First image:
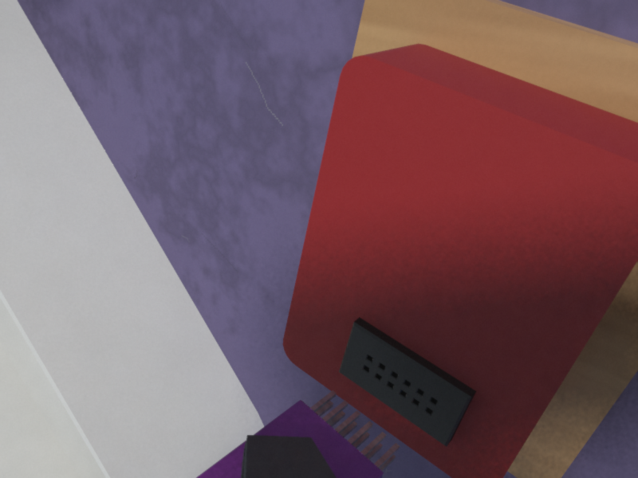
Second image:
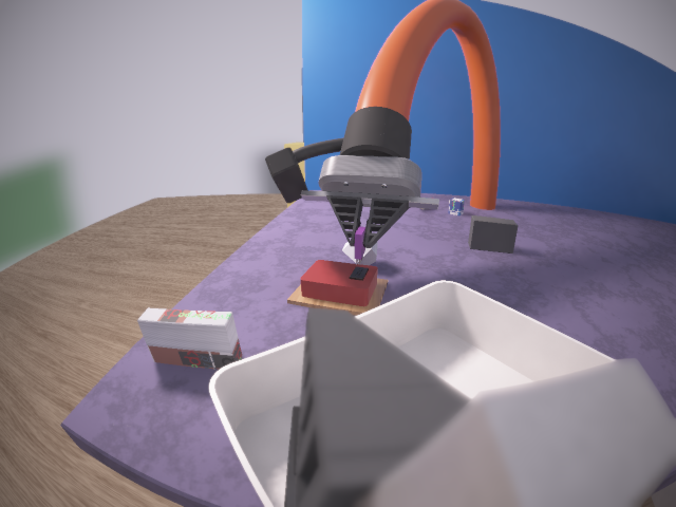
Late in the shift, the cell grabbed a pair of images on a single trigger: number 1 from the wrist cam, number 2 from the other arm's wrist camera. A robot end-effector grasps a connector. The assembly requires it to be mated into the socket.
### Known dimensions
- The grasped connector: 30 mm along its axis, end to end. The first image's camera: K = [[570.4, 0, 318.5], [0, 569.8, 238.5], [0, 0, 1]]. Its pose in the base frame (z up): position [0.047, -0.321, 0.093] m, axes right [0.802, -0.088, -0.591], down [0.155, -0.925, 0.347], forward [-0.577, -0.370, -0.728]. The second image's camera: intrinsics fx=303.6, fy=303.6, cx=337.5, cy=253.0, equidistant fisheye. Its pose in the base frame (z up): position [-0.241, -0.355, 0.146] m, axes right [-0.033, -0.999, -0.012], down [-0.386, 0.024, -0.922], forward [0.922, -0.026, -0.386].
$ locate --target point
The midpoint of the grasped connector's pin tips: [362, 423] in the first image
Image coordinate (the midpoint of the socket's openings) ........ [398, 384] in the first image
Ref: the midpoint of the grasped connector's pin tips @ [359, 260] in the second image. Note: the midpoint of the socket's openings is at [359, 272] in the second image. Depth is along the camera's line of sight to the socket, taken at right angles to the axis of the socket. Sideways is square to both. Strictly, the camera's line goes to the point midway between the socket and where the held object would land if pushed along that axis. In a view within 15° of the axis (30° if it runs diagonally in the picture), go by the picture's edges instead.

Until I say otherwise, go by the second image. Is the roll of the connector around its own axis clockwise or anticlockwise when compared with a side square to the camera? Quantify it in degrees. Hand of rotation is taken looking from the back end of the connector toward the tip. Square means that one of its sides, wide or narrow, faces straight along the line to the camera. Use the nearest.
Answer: Can't tell exactly from this view: somewhere between 33° clockwise and 0°. A closer look or another angle would help.
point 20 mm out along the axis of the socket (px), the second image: [359, 251]
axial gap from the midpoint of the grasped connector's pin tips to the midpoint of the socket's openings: 11 mm
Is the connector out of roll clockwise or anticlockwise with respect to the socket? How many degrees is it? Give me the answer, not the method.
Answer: anticlockwise, 1°
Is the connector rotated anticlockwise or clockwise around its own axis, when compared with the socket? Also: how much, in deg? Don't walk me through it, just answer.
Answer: anticlockwise, 1°
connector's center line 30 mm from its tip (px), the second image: [360, 230]
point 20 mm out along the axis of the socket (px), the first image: [330, 458]
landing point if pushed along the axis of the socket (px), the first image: [398, 385]
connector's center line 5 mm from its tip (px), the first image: [342, 442]
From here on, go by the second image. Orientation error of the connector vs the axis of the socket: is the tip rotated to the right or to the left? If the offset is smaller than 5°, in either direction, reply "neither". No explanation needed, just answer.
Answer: neither
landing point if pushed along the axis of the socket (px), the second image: [359, 272]
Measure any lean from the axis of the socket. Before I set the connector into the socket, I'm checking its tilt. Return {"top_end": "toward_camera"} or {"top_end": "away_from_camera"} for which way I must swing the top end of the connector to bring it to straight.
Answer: {"top_end": "away_from_camera"}
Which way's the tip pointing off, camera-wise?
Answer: Away from the camera.
